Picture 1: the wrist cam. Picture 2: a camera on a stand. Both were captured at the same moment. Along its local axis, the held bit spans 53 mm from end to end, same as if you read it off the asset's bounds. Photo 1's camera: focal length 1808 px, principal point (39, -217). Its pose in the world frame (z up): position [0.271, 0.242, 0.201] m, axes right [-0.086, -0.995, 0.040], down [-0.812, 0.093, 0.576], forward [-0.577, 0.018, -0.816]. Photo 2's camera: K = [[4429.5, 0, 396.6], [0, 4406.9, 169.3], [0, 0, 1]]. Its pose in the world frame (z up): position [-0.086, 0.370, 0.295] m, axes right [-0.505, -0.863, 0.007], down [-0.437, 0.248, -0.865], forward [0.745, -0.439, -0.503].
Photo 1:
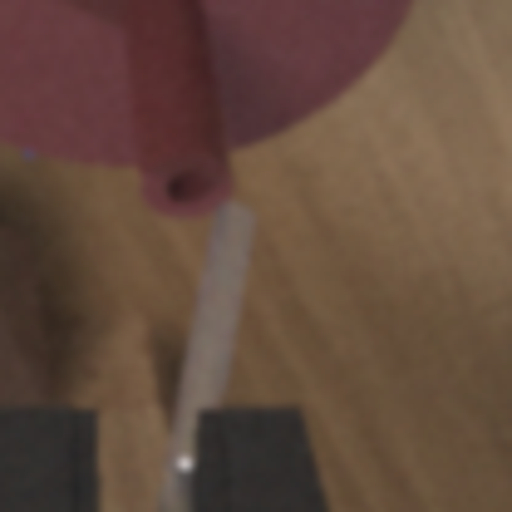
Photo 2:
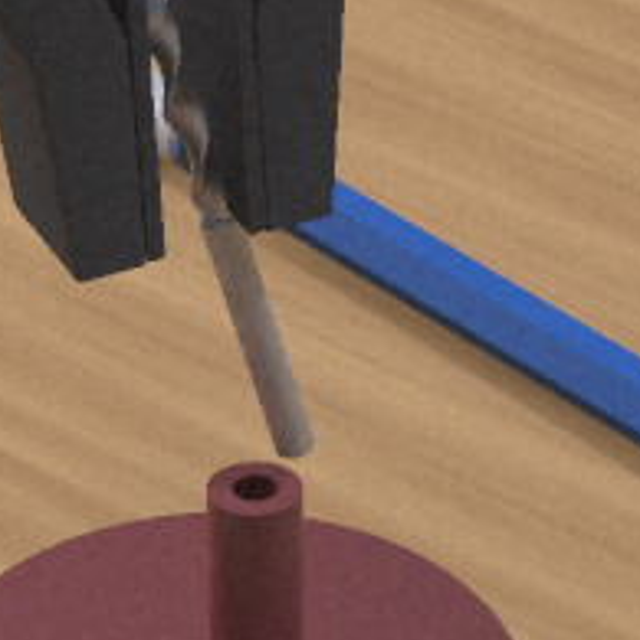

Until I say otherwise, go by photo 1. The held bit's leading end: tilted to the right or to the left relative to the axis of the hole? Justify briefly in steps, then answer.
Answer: Leading end at (235, 213)
20 mm back along its center line: (194, 432)
If it were straight, that would be at (273, 437)
The difference has a component of 76.8 px to the left
At about 14.5 px/mm, that's 76.8 / 14.5 = 5.3 mm
Its back end leans asin(5.3 / 20) = 15° that way, so its leading end points to the right
=> right
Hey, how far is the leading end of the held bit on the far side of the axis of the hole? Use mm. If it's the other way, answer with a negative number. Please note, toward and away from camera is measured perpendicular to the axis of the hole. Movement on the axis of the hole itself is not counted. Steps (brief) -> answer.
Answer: Photo 1: leading end at (235, 213), hole at (187, 187)
Photo 2: leading end at (296, 448), hole at (254, 488)
Let g be the gap along the axis, d the offset away from photo 1's camera, and s the offset to the right in photo 1
s ≈ 3.4 mm
In photo 1 it looks 2.4 mm out along the axis: 0.75 g + 0.67 d - 0.01 s = 2.4
In photo 2 it looks 3.0 mm out along the axis: 0.83 g - 0.48 d + 0.3 s = 3.0
Solving: g = 2.7 mm, d = 0.6 mm
=> 0.6
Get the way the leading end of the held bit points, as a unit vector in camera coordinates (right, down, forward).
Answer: [0.23, -0.57, 0.79]
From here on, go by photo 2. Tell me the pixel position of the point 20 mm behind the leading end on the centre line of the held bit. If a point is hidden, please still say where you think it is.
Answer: (230, 250)
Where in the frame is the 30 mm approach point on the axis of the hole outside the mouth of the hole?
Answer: (251, 150)
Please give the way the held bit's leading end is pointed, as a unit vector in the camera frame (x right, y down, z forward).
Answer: [0.23, 0.77, 0.59]
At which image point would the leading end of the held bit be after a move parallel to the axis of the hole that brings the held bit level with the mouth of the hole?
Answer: (296, 477)
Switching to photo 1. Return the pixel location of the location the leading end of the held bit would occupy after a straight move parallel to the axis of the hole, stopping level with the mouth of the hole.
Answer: (231, 186)
